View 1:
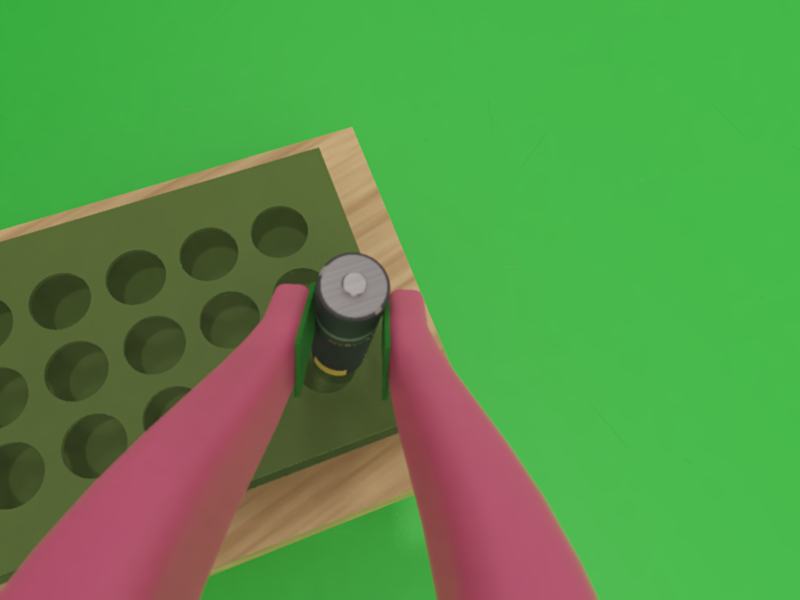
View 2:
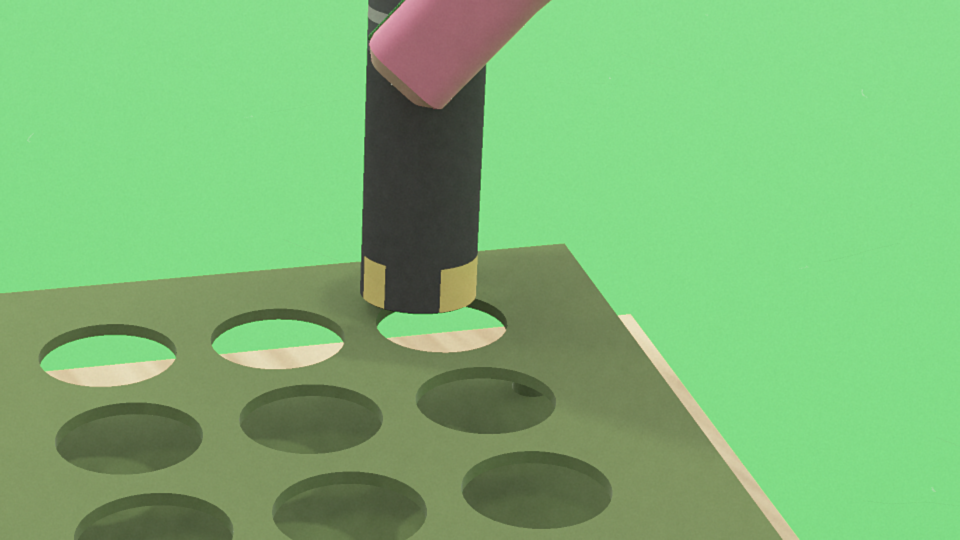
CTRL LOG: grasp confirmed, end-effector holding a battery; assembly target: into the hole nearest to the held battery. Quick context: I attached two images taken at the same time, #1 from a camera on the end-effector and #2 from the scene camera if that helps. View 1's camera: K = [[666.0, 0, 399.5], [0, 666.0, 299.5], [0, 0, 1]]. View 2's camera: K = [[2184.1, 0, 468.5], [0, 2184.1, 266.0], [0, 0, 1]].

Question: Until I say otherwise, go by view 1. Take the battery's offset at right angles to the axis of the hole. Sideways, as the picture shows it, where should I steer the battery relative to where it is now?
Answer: Further left
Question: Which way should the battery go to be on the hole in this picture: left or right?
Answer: left
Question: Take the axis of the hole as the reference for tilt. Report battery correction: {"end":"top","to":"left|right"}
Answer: {"end":"top","to":"left"}
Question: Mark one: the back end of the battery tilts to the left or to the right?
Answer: right
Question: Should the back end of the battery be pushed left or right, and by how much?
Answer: Left, 5°
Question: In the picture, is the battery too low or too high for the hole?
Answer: It's too high in the picture.
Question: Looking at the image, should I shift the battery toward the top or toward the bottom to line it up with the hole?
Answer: Shift it toward the bottom of the image.
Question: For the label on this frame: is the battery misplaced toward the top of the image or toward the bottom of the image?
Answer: Top
